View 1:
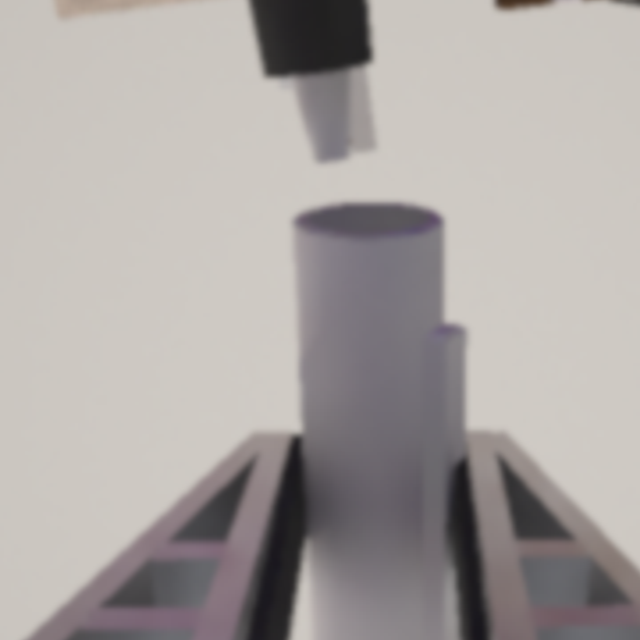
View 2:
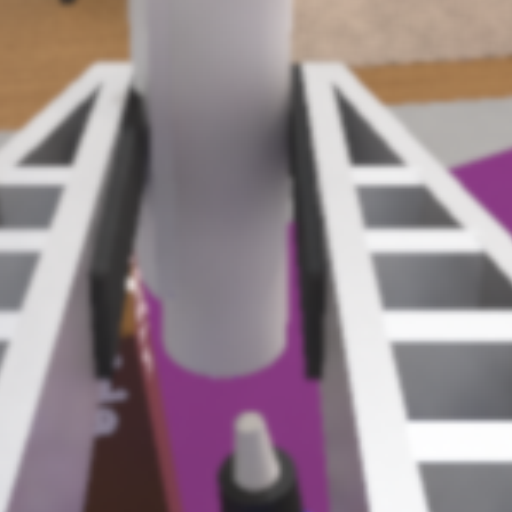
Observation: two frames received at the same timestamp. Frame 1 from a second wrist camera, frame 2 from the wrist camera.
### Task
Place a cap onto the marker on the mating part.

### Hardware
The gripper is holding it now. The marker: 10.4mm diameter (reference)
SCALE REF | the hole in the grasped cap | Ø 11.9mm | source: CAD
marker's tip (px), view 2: (249, 422)

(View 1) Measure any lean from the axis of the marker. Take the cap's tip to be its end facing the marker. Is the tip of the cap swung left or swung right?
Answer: It's swung right.
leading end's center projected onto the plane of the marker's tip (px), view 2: (231, 385)
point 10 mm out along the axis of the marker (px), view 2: (238, 351)
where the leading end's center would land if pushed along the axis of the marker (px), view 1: (358, 143)

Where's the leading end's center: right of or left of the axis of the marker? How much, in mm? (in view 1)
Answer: right, 2.5 mm
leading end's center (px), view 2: (224, 338)

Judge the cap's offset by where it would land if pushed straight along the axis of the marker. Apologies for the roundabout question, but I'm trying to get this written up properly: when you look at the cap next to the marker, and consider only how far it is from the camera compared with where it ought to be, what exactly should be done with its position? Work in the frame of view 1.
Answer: Move it closer to the camera

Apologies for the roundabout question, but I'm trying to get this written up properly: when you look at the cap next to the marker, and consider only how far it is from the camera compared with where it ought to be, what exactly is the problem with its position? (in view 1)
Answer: It's too far from the camera
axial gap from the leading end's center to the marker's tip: 7.0 mm
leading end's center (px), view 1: (368, 217)
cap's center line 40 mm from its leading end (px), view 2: (222, 24)
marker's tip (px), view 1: (332, 159)
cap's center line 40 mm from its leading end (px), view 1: (375, 584)

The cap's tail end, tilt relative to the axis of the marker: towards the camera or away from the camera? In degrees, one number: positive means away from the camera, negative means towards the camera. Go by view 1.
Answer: +0.7

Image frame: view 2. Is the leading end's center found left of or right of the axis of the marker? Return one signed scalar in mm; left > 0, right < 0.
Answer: +1.4

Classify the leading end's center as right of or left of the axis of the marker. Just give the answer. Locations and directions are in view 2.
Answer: left
